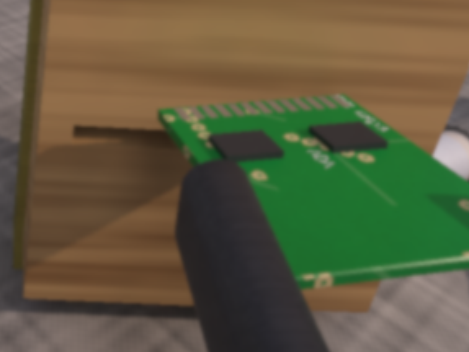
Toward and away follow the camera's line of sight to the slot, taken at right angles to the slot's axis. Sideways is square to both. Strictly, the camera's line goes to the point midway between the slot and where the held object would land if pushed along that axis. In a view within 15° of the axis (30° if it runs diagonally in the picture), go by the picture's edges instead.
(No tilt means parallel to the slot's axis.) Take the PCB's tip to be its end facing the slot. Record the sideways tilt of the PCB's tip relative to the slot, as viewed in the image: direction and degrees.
Left, 11°
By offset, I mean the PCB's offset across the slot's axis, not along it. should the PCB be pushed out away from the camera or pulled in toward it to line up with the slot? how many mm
pushed out away from the camera, 3 mm
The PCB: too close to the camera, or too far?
Too close
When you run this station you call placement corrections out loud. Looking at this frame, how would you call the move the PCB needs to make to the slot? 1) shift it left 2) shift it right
1
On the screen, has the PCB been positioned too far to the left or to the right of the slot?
It has been positioned too far to the right.
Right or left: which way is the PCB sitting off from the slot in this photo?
right
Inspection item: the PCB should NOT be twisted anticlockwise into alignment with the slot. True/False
True
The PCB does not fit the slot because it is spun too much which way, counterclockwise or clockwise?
counterclockwise
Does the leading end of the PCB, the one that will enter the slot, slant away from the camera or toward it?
away
